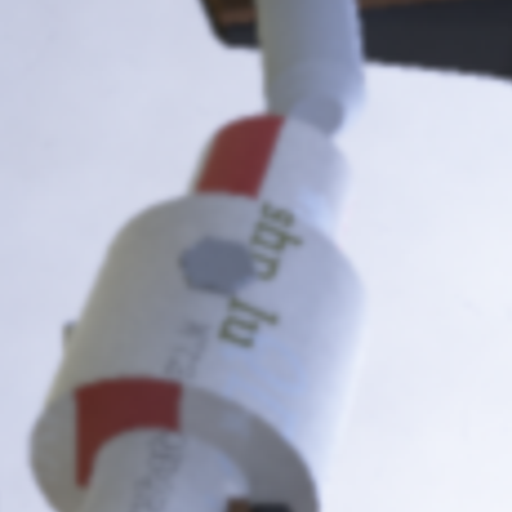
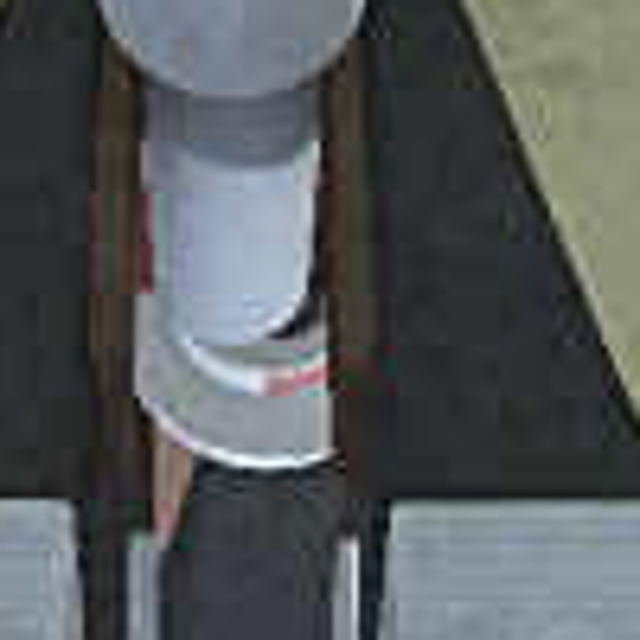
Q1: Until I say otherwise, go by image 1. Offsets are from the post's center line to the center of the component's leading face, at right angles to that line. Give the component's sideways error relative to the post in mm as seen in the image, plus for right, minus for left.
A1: -3.5 mm
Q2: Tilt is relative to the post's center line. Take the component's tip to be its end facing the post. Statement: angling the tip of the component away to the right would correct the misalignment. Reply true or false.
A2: false
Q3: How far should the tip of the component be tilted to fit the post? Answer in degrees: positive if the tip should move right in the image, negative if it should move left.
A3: -15°
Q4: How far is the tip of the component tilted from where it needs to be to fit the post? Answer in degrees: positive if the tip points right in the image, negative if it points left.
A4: +15°
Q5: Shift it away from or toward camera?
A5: Toward
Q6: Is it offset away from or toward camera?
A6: Away
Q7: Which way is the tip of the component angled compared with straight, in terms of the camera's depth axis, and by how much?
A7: Away from the camera, 3°
